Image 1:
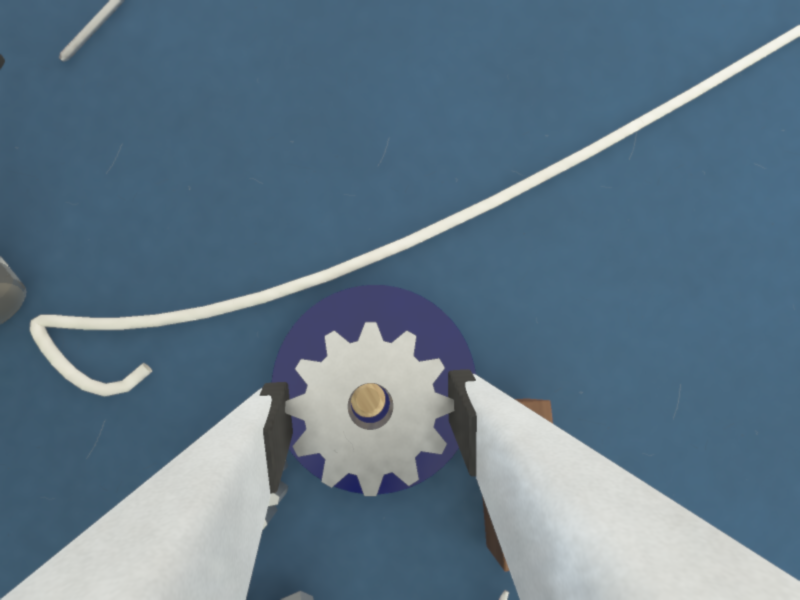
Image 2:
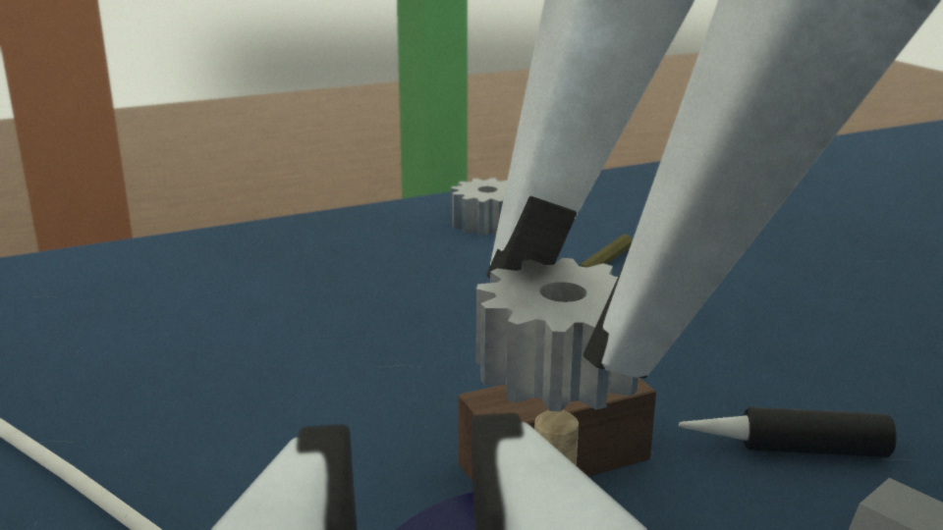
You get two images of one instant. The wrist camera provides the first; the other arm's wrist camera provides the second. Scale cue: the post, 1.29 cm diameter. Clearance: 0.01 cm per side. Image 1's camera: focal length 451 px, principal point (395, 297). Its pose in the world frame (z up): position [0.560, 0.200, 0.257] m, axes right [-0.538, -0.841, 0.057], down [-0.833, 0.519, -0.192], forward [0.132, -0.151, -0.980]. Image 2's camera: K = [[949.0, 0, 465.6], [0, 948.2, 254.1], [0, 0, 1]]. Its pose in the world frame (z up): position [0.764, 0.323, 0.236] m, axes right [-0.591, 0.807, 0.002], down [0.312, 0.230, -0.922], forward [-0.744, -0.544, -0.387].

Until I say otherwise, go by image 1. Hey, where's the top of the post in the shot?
(368, 399)
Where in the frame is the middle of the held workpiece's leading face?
(370, 403)
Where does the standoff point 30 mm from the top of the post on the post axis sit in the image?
(367, 402)
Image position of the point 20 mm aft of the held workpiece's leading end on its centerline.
(370, 405)
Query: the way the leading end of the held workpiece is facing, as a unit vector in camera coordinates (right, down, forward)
[-0.06, 0.19, 0.98]
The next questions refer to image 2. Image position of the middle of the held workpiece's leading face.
(559, 366)
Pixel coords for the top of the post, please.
(556, 416)
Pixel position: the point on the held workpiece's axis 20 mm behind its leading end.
(562, 304)
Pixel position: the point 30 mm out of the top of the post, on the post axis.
(561, 325)
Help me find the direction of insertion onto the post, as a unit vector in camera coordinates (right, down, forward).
[0.00, 0.92, 0.39]
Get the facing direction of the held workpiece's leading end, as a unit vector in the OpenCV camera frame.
[0.00, 0.92, 0.39]
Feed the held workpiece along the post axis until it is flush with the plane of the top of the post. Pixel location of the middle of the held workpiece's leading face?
(557, 414)
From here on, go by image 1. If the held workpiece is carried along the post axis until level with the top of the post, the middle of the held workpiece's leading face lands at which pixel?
(370, 401)
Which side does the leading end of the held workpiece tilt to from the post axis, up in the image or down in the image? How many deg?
0.0°
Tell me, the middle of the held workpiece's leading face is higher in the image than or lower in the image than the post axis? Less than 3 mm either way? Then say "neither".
neither
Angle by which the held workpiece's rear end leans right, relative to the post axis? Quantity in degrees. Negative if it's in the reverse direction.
0.0
